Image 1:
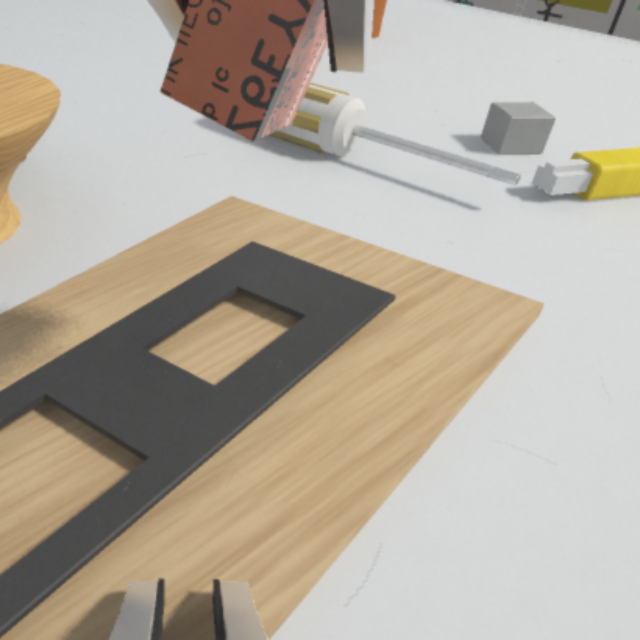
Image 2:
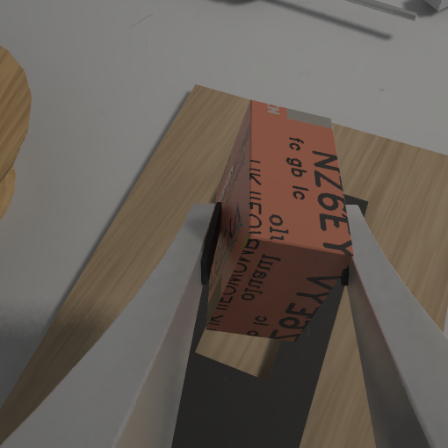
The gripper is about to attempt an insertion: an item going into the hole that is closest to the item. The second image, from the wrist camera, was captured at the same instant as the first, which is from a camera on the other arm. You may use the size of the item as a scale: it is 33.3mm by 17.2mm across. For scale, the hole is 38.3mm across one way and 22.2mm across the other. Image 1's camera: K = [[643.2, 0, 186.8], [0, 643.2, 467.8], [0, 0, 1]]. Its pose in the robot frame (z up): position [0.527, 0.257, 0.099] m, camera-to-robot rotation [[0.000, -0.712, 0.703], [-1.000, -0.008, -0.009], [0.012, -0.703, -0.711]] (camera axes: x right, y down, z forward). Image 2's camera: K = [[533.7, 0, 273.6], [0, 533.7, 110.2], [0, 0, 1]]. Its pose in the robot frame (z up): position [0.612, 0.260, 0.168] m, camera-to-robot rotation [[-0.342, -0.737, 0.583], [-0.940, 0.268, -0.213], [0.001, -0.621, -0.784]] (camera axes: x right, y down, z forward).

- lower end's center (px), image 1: (232, 110)
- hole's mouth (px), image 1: (227, 331)
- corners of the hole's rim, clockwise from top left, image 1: (142, 347), (237, 286), (306, 315), (214, 385)
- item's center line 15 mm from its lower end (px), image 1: (269, 17)
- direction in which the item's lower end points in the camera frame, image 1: [-0.37, 0.71, 0.59]
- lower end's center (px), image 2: (251, 259)
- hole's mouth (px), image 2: (255, 300)
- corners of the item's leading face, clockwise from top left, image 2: (216, 191), (287, 205), (295, 342), (205, 330)
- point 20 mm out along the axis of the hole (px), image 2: (253, 275)
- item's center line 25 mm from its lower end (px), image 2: (290, 180)
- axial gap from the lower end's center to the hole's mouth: 52.6 mm
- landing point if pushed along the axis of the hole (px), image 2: (257, 333)
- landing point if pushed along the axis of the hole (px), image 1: (218, 352)

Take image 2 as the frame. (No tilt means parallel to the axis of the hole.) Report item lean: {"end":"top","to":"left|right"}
{"end":"top","to":"right"}

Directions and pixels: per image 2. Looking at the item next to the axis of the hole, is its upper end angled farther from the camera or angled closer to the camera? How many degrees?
farther, 11 deg

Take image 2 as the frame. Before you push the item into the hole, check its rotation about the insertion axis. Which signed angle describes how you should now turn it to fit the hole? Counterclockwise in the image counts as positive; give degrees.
-19°

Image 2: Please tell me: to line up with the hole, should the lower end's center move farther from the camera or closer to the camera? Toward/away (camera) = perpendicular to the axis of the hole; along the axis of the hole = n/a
farther
